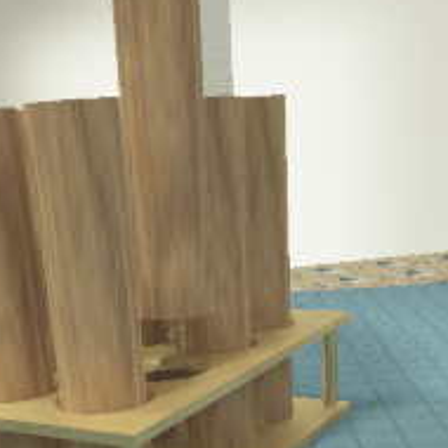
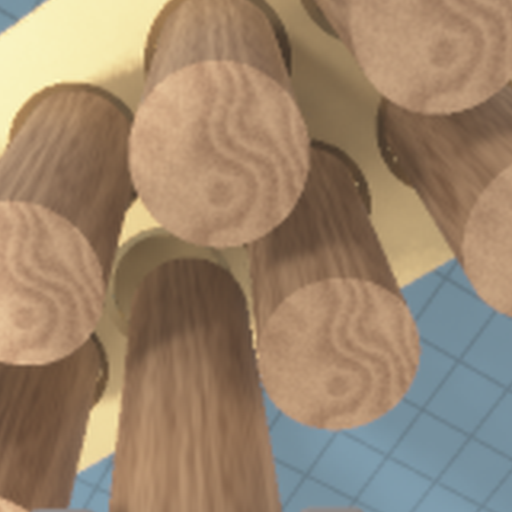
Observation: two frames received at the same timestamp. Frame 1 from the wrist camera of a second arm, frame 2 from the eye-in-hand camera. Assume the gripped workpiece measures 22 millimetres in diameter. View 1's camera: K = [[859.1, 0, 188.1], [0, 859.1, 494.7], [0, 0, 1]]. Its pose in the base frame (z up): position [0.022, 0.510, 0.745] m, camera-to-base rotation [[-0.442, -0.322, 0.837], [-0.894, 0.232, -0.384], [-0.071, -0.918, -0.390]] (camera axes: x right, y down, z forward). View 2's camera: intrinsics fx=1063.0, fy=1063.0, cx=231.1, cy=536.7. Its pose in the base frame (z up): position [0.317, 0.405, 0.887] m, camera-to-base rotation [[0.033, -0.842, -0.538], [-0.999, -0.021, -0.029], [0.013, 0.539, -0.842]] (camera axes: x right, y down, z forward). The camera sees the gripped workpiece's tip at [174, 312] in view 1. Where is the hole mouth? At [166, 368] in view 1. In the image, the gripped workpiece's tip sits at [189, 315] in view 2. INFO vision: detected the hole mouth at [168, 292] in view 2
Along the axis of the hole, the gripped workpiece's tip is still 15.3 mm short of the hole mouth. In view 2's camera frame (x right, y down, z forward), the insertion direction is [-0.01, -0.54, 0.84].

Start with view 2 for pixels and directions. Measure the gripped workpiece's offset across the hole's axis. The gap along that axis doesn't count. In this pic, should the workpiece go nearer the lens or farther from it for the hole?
Farther

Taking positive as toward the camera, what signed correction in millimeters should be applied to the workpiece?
-1.4 mm

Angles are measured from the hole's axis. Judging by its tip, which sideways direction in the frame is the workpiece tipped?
Left

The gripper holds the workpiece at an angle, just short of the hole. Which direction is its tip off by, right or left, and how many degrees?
Left, 2 degrees

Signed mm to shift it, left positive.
4.4 mm

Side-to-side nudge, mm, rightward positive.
-4.4 mm
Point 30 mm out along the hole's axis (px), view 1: [157, 262]
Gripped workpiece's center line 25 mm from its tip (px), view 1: [168, 220]
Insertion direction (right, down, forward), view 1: [0.07, 0.92, 0.39]
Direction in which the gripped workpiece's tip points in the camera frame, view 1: [0.05, 0.93, 0.36]
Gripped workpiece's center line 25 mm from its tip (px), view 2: [191, 367]
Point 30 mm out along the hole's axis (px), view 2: [162, 351]
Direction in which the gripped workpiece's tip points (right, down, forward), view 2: [-0.04, -0.52, 0.85]
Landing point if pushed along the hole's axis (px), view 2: [191, 287]
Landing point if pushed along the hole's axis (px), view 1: [178, 365]

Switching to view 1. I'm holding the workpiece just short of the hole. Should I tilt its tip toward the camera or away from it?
Away from the camera.

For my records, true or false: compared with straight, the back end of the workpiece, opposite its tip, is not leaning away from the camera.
False
